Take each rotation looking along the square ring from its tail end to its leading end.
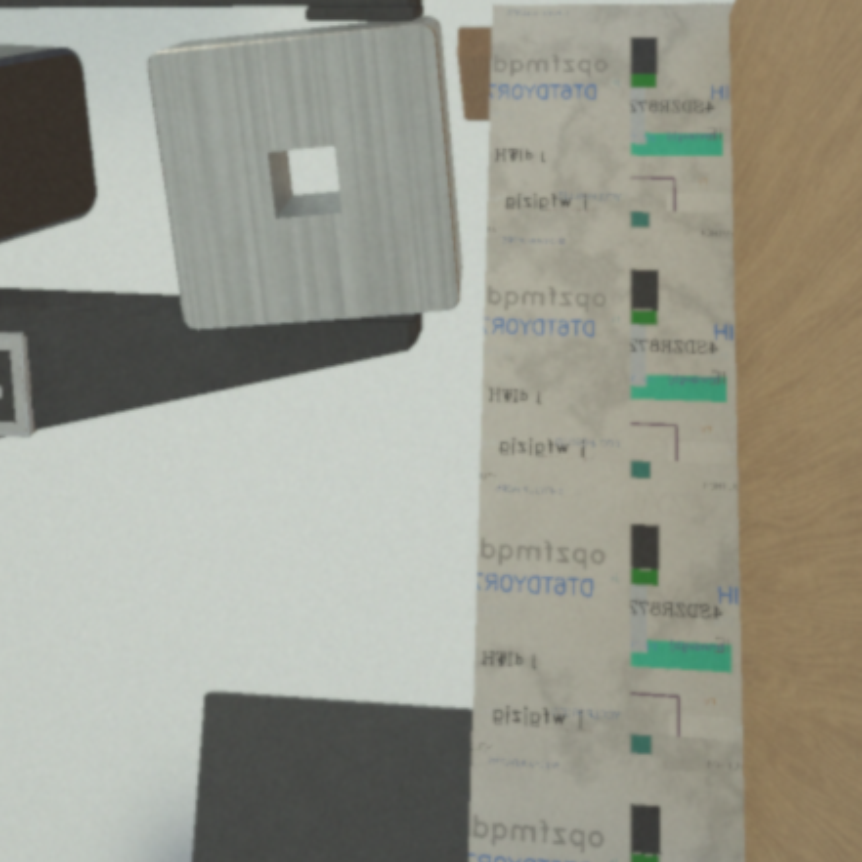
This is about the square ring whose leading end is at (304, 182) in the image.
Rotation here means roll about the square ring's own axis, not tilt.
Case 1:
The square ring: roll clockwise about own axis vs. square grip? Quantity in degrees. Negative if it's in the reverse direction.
+5
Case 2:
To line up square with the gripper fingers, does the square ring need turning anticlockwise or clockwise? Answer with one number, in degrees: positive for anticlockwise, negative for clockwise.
+5
